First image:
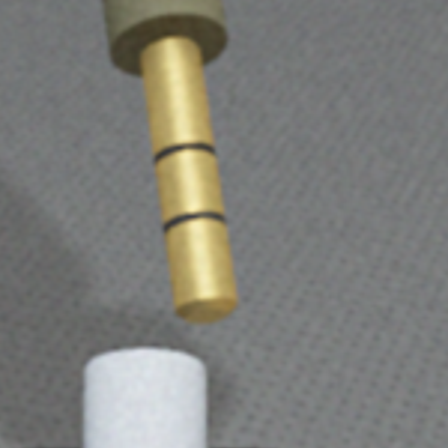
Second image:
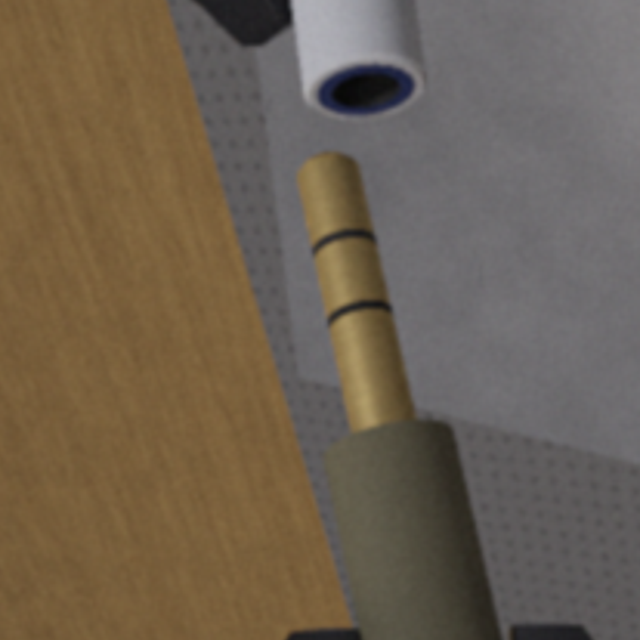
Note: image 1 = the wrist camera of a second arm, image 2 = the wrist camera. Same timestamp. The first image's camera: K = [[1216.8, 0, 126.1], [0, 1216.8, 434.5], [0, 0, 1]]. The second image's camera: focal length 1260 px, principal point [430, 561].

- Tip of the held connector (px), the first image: [207, 316]
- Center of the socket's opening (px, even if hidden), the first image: [144, 366]
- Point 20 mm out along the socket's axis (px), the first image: [144, 180]
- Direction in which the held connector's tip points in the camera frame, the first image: [0.12, 0.97, -0.22]
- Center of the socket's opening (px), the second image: [366, 90]
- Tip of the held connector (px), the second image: [326, 164]
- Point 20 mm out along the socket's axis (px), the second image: [393, 287]
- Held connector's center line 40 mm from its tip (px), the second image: [411, 546]
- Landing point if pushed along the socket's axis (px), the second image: [320, 117]
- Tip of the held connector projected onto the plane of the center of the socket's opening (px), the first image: [208, 364]
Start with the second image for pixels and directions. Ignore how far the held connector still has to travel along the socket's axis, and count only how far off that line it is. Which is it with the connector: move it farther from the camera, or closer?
Move it closer to the camera, 4 mm.
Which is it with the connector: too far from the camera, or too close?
Too far from the camera, 4 mm.
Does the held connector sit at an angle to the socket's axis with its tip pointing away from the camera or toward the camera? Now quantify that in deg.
Away, 5°
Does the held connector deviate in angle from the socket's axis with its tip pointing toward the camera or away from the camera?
Away
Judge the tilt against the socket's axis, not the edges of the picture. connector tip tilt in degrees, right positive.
-5
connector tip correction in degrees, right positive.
5
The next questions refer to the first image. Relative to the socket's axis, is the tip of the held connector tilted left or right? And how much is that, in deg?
Right, 7°
